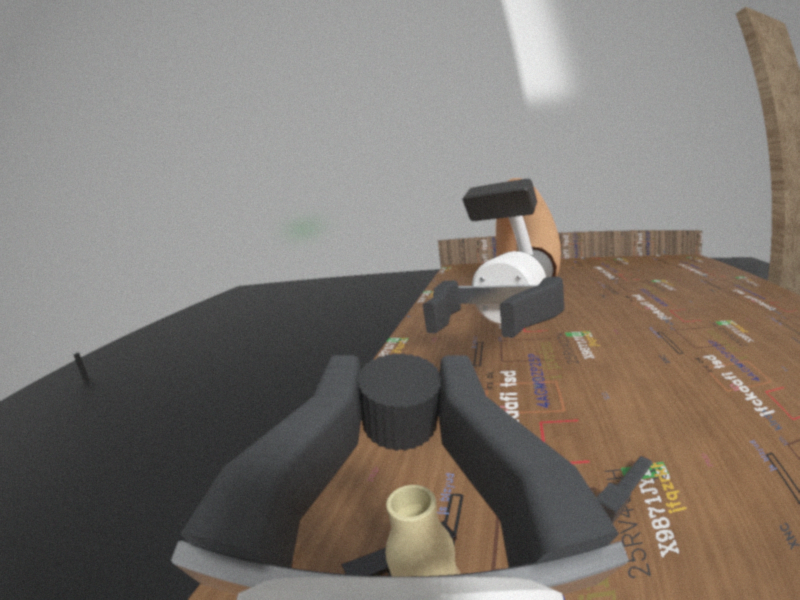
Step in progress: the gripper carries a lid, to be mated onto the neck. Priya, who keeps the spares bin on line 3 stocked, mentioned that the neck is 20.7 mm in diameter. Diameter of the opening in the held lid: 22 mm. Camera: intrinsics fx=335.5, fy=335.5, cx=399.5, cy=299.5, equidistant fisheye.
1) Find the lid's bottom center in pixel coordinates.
(399, 421)

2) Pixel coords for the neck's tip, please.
(410, 501)

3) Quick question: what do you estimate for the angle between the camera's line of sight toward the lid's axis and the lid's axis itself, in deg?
42.6

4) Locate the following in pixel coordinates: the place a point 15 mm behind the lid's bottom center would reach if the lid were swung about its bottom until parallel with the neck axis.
(394, 385)

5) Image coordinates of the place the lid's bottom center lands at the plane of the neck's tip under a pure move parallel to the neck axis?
(412, 498)

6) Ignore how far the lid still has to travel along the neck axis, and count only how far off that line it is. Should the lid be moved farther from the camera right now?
No

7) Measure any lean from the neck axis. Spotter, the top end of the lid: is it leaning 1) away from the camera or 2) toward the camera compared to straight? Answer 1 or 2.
2

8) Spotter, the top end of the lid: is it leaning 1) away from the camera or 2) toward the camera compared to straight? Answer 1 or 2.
2

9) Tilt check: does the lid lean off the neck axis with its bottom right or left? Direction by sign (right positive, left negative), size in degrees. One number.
-6.0

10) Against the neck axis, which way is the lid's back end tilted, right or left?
Right
